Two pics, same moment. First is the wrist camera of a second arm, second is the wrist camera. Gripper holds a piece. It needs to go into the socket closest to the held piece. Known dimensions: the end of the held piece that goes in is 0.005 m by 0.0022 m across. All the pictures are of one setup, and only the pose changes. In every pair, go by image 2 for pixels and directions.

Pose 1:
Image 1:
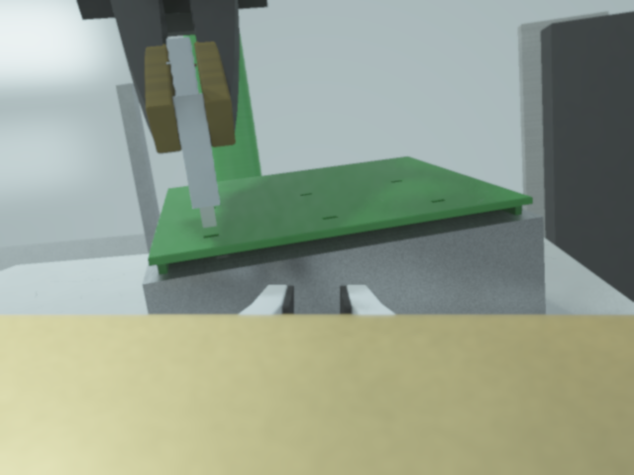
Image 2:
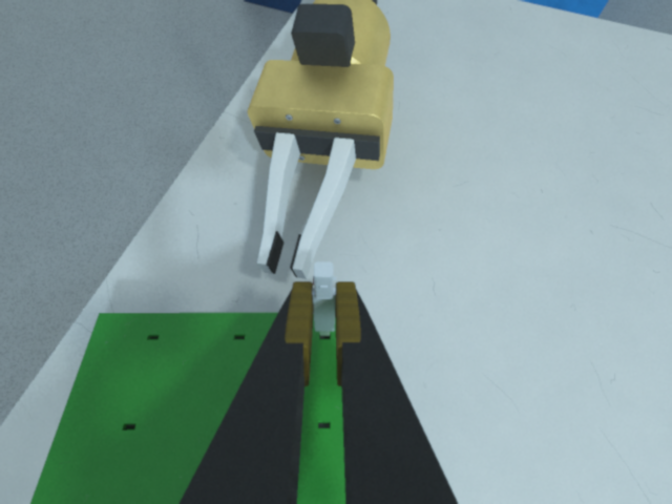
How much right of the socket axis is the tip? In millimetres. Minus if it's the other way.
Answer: 0.0
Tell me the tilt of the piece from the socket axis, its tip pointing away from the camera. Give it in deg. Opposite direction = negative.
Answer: 0
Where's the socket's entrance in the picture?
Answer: (324, 336)

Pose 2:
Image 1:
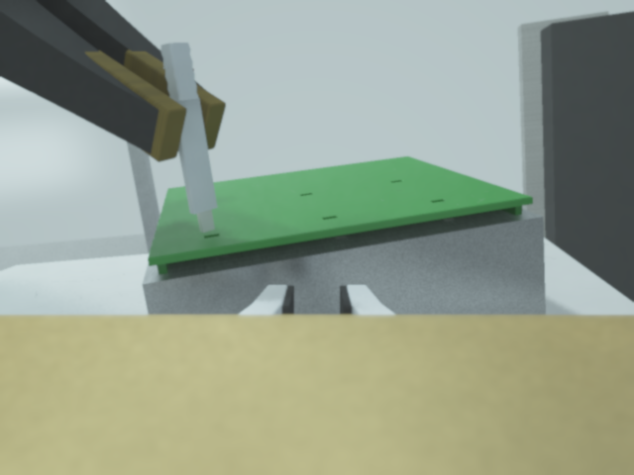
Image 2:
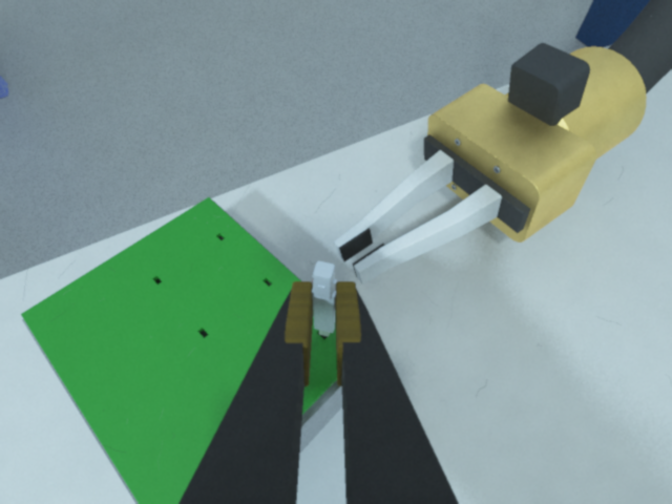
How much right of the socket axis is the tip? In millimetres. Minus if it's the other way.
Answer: 1.0
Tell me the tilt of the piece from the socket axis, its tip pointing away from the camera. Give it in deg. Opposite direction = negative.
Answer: 0
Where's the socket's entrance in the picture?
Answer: (322, 334)

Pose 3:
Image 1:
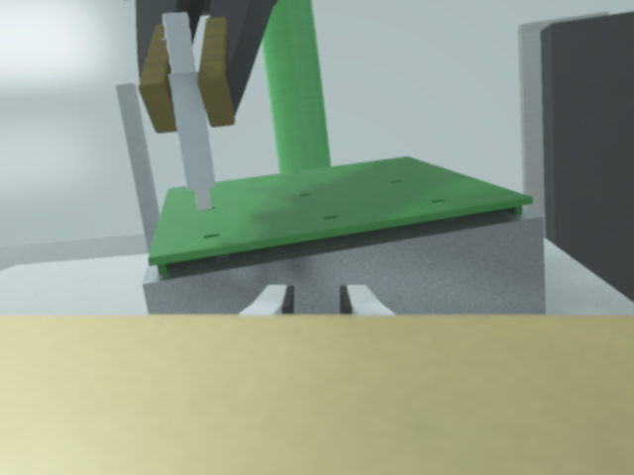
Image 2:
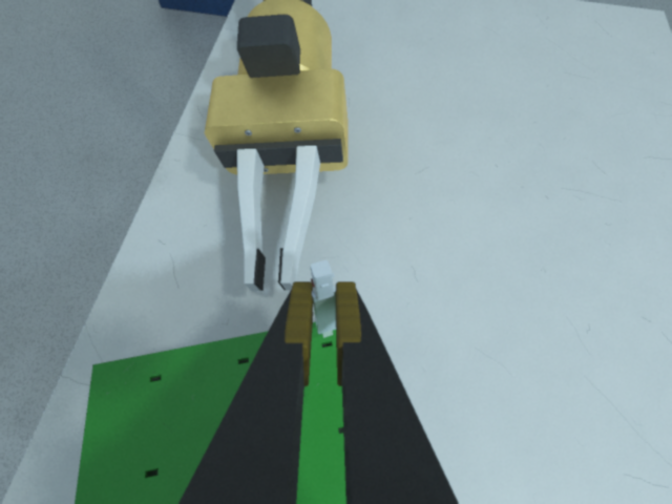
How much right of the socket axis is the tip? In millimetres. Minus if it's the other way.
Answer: 0.6
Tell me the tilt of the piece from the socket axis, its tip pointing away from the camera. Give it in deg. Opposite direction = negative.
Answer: -2
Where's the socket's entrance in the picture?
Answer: (326, 344)
